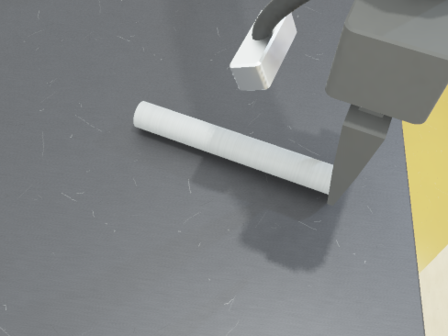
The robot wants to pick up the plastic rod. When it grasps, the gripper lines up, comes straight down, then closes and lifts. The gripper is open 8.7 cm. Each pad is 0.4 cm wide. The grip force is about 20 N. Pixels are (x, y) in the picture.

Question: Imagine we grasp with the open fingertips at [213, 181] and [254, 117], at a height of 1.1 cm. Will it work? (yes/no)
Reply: yes
